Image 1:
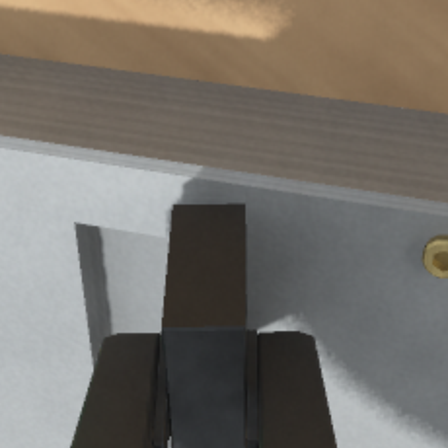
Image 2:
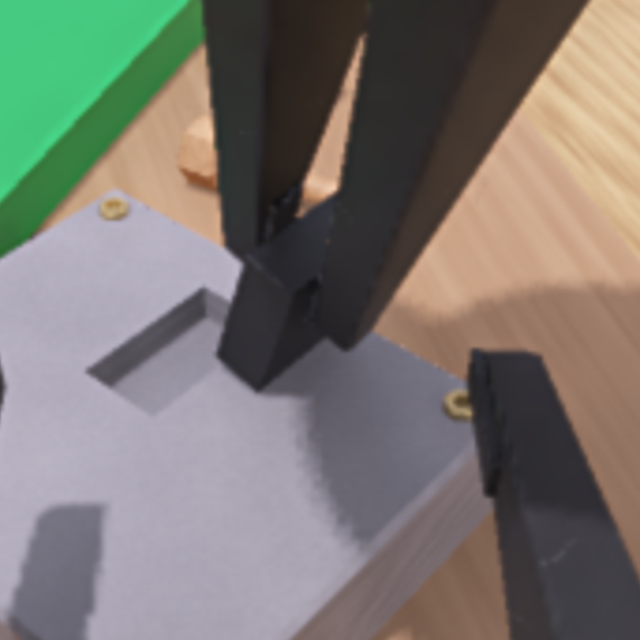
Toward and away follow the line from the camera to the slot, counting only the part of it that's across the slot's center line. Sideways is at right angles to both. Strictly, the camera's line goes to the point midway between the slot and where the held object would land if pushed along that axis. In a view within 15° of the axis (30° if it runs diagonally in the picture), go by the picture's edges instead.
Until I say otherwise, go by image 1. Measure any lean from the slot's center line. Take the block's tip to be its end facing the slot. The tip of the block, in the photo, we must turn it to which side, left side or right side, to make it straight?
right
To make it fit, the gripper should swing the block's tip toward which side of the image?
Right
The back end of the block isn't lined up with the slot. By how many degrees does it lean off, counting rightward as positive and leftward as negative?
+15.6°
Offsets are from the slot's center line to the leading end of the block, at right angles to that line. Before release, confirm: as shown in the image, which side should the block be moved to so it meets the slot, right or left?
Left
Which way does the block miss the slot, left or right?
right
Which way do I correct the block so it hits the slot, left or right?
left
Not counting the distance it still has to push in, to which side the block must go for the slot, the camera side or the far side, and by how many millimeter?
To the far side, 13.1 mm.
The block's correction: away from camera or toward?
Away from the camera.
